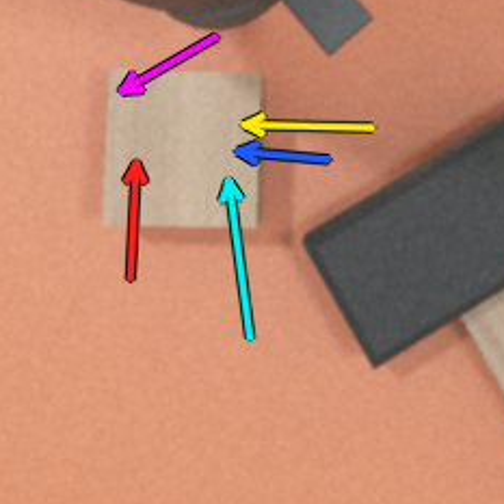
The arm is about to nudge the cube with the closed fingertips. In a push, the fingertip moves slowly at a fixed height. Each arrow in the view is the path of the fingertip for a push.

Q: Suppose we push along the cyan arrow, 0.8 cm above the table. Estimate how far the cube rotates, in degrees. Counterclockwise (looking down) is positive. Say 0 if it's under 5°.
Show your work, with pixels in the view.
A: The push goes from [250, 337] to [228, 181].
In the view, it goes mostly up.
The center of mass is at [189, 147]. Projected to the push's height, it's at [194, 147].
The push's line passes right of the center of mass.
Pushing up, right of the center of mass, turns it counterclockwise.
Answer: 20
